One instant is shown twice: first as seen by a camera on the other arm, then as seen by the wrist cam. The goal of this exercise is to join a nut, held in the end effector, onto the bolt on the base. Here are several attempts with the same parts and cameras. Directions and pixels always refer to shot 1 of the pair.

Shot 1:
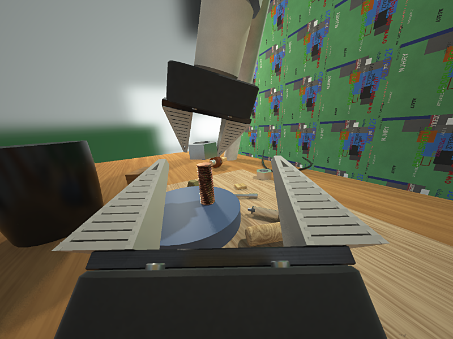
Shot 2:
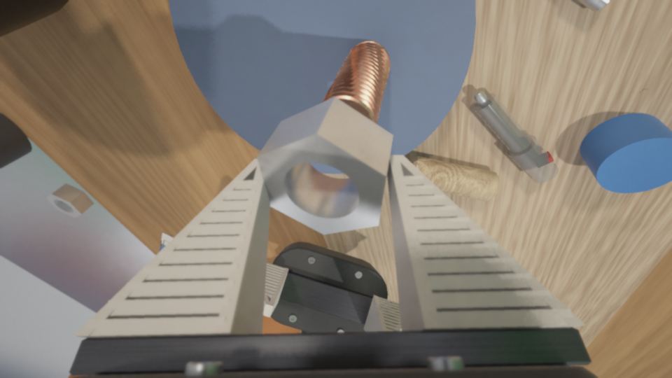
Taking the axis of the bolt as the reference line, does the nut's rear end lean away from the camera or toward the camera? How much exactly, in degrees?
Toward, 1.8°
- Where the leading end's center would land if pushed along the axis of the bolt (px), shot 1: [203, 164]
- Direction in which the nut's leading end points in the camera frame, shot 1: [0.06, 0.94, 0.33]

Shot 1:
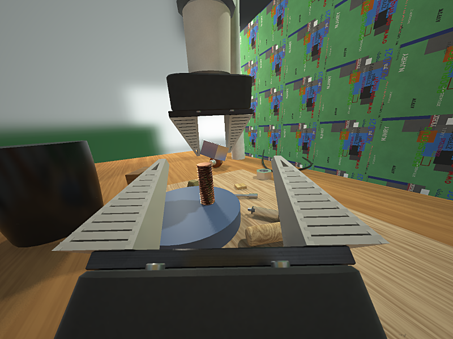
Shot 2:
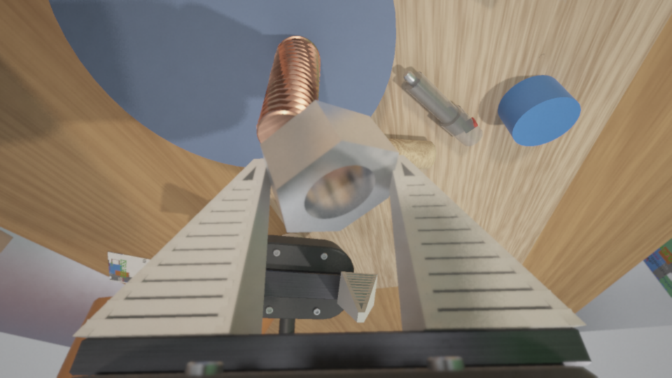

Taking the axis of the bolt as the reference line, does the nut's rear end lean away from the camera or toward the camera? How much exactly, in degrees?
Away, 2.9°

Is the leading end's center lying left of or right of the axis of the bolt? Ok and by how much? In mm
Right, 10.3 mm
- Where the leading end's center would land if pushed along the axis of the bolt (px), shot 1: [212, 163]
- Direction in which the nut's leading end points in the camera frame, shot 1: [-0.30, 0.93, 0.20]

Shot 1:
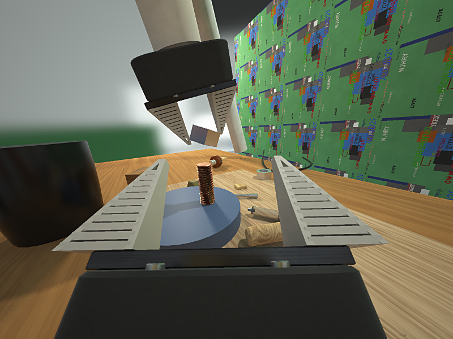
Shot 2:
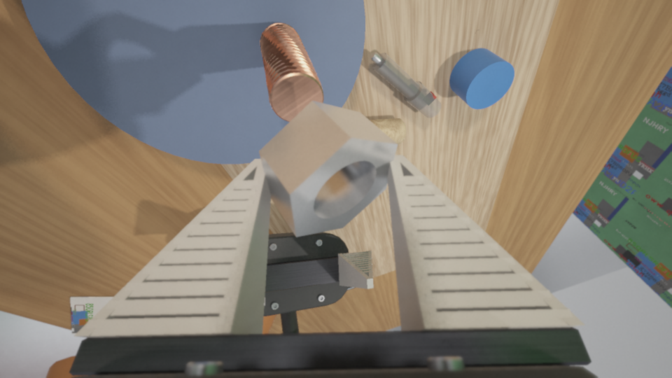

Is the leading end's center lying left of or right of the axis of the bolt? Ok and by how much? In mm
Right, 0.7 mm
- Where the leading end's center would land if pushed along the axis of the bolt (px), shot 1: [204, 164]
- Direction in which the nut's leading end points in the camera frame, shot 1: [-0.29, 0.92, 0.27]

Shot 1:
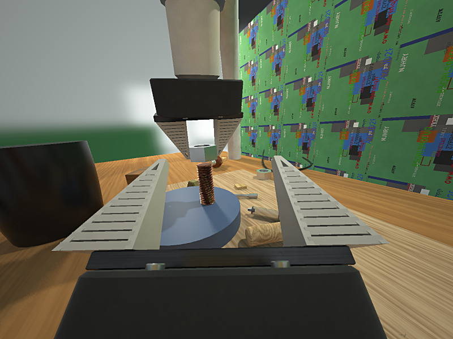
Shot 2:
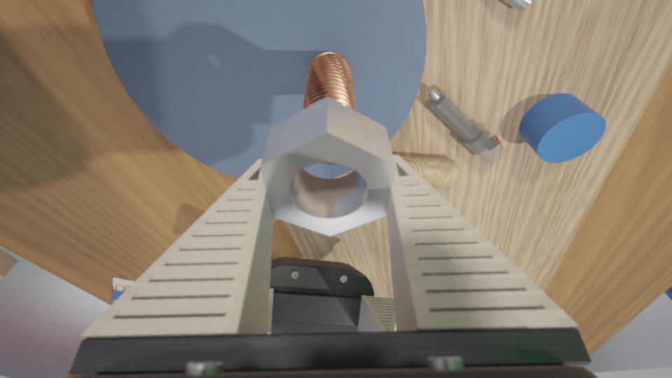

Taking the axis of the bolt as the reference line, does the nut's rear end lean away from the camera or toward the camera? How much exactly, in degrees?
0.0°

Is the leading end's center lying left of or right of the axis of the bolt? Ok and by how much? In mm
0.0 mm
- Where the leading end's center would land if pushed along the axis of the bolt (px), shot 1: [203, 164]
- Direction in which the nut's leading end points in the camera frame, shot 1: [0.06, 0.95, 0.30]

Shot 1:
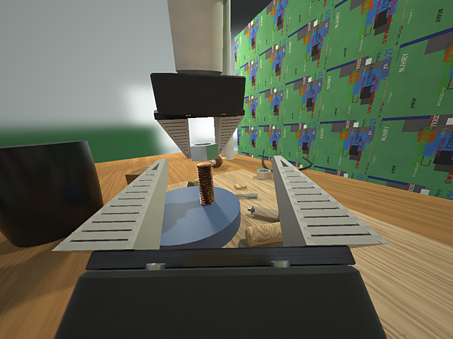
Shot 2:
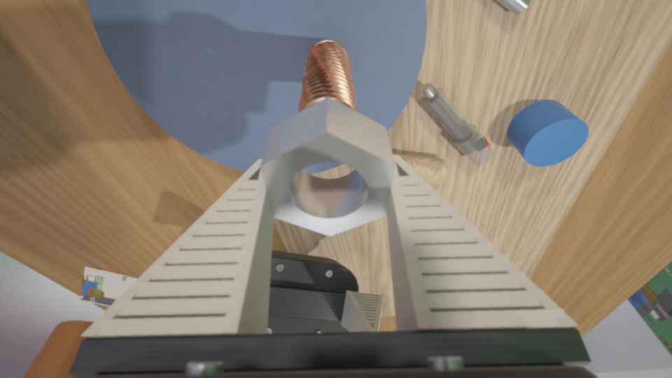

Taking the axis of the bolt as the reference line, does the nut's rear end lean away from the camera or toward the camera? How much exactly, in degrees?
Toward, 0.1°

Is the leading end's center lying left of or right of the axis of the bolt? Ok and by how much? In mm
Right, 1.0 mm
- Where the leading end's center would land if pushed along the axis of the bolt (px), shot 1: [204, 164]
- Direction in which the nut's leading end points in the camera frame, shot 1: [0.07, 0.95, 0.30]

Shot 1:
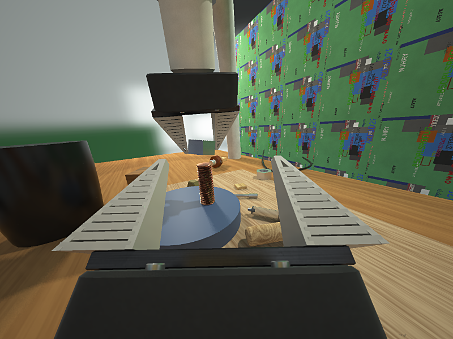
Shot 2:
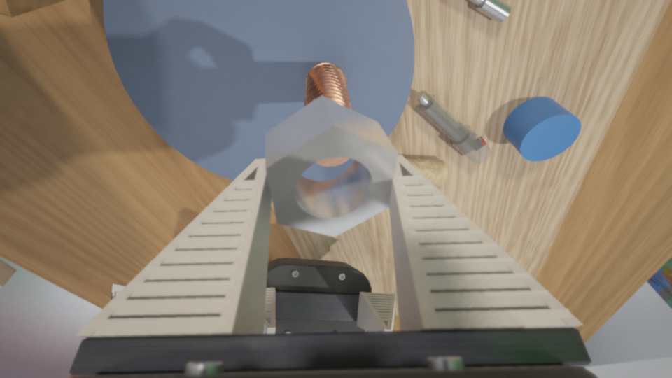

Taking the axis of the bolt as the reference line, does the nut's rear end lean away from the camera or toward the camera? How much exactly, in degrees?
Away, 3.6°

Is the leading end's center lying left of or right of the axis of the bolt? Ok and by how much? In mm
Left, 2.4 mm
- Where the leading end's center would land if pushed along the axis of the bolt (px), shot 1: [201, 163]
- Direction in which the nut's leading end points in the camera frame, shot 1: [-0.07, 0.97, 0.22]
